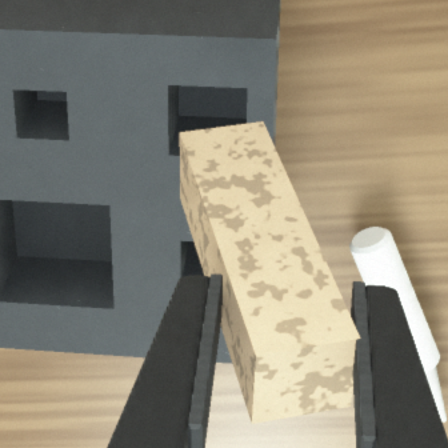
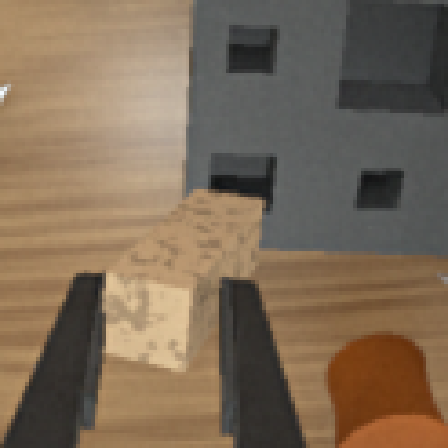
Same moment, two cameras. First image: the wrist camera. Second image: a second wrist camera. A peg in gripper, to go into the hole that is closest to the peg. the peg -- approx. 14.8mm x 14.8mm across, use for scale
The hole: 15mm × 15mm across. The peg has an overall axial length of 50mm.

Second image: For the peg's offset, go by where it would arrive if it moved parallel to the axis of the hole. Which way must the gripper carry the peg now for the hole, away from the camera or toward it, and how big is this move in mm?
Toward the camera, 0.7 mm.
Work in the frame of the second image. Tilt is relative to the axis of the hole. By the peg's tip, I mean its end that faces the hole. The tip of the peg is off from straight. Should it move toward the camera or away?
toward
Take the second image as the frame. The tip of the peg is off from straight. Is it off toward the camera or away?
away
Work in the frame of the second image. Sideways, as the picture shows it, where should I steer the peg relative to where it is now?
Further right
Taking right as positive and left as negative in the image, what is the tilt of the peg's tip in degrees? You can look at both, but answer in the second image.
16°
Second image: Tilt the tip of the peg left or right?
Left
